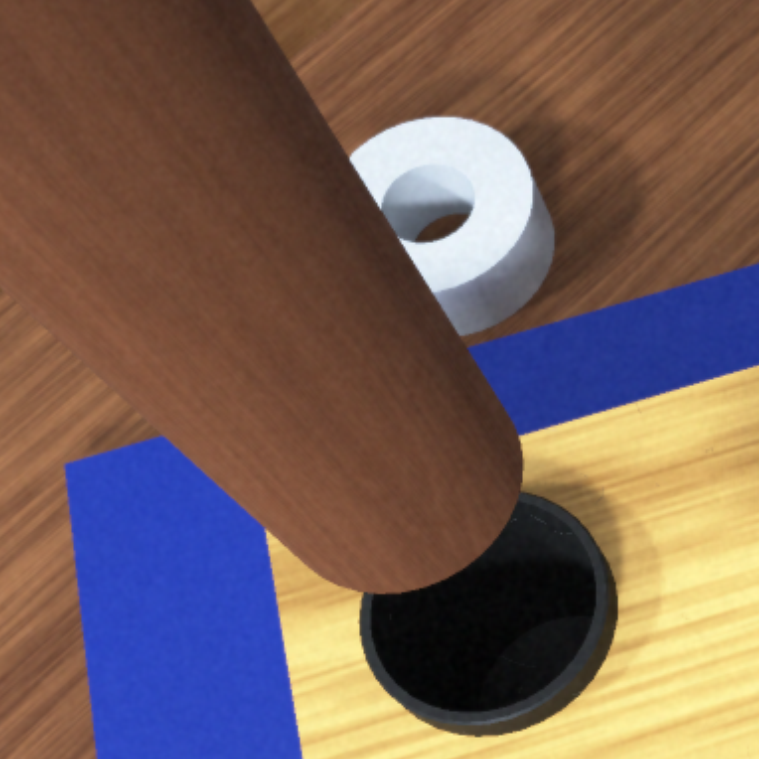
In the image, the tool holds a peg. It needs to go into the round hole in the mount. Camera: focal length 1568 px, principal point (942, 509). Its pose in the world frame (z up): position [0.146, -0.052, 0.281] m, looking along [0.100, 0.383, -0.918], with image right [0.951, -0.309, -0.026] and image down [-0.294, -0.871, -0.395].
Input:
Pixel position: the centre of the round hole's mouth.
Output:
(483, 602)
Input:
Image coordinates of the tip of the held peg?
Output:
(400, 478)
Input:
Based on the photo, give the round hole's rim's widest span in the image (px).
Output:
234 px
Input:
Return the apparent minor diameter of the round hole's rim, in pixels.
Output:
203 px
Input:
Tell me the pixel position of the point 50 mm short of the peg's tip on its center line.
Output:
(217, 258)
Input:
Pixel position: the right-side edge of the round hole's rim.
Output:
(595, 601)
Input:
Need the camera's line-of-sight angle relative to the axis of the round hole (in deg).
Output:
26°
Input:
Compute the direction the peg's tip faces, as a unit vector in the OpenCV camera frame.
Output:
[0.03, 0.39, 0.92]
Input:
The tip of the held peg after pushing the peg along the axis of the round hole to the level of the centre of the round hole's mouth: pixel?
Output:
(485, 580)
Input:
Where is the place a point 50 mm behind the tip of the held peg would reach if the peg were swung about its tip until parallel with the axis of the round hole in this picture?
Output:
(217, 258)
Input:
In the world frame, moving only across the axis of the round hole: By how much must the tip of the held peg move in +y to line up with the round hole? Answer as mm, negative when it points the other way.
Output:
-3.3
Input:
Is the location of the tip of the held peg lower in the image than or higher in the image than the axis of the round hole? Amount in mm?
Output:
higher, 3.4 mm
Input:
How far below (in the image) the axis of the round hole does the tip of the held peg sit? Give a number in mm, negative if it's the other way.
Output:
-3.4
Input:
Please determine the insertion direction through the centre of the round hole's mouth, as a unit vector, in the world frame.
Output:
[0.00, 0.00, -1.00]
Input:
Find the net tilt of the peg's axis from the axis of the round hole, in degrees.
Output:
0°
